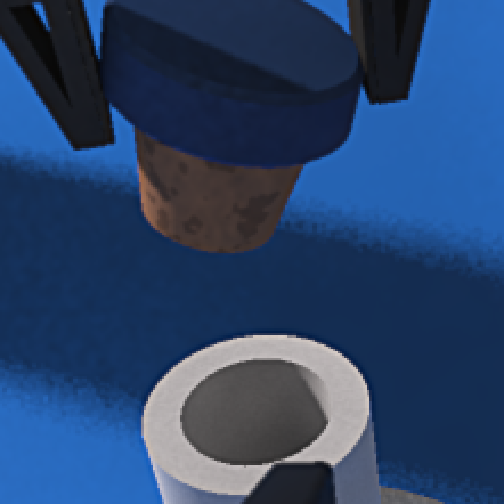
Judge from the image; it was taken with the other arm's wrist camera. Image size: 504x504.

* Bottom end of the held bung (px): (209, 213)
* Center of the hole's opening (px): (257, 410)
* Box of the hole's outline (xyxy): [180, 359, 332, 465]
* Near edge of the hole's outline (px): (268, 463)
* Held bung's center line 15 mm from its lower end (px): (226, 111)
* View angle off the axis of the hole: 46°
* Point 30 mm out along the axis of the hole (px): (224, 250)
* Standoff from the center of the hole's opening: 3.45 cm
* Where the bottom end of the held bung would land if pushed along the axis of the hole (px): (249, 401)
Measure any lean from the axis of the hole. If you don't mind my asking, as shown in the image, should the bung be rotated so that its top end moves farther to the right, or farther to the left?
Its top end should move 17° farther to the left.
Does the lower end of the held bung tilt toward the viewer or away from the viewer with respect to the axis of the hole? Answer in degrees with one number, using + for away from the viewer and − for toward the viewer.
-1
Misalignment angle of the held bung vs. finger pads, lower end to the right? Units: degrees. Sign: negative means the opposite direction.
-17
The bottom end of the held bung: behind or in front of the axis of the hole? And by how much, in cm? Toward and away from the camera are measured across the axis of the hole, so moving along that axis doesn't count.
0.21 cm behind
